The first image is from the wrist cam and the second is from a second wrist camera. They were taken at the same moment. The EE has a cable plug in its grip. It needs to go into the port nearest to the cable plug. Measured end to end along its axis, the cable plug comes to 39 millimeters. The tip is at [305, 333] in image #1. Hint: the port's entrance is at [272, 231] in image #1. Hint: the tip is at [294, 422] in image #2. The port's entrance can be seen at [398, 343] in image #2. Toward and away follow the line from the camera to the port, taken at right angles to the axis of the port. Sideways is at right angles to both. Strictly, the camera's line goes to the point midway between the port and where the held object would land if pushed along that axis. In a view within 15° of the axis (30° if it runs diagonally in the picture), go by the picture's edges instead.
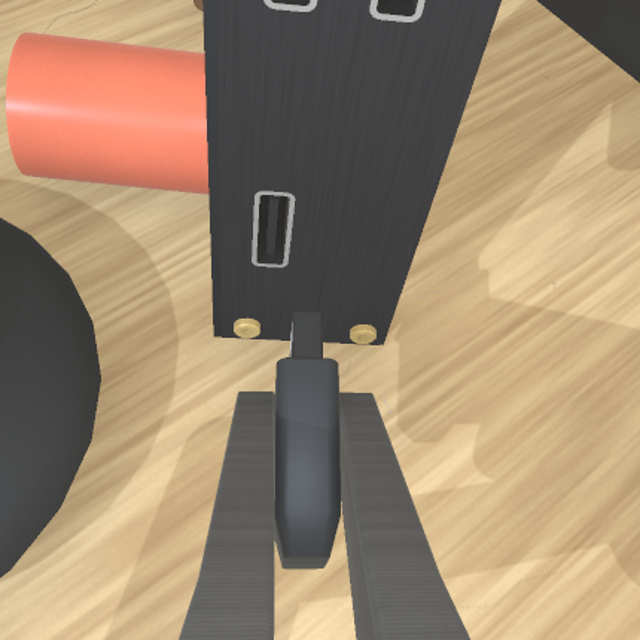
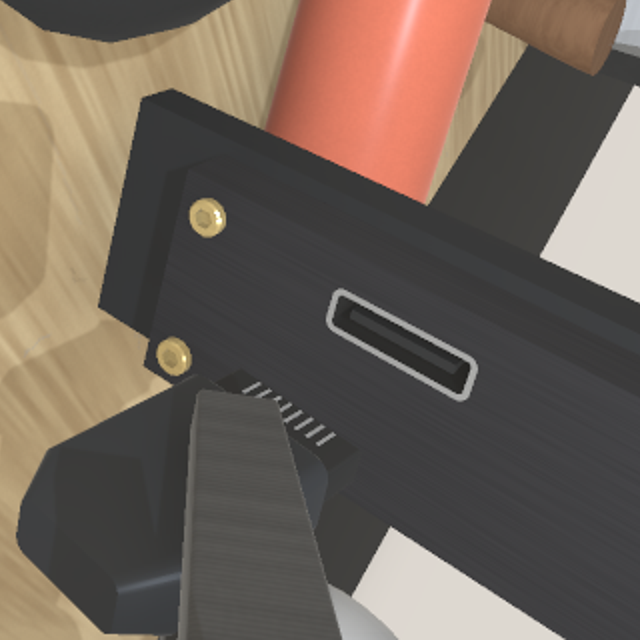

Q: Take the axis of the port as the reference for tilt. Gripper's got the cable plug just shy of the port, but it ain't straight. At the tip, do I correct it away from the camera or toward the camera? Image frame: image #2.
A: Away
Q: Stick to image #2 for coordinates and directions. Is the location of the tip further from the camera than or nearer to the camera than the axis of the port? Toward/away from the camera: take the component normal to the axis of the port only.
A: Further
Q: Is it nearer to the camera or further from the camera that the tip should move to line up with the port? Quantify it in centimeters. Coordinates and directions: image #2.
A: 0.76 cm nearer
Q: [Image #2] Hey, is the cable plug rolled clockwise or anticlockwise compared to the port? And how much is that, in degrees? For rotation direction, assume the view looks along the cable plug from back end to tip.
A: 2° anticlockwise
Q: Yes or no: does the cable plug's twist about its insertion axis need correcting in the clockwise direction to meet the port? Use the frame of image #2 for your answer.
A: Yes
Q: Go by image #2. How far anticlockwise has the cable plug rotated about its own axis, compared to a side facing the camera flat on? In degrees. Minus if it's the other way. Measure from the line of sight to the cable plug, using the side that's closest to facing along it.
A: 34
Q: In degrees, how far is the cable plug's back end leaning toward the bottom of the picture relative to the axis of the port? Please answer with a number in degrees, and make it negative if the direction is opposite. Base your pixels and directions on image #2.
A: -6
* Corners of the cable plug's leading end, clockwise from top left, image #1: [292, 309], [322, 310], [315, 354], [289, 354]
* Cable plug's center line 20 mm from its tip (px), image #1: [305, 445]
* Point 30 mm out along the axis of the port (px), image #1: [267, 380]
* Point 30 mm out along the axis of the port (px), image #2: [290, 439]
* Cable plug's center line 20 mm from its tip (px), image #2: [189, 487]
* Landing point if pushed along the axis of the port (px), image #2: [358, 366]
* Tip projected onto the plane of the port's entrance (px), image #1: [305, 248]
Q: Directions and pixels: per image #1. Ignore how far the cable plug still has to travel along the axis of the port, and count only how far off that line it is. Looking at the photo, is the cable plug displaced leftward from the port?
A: No
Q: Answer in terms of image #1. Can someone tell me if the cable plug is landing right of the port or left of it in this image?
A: It's landing right of it.
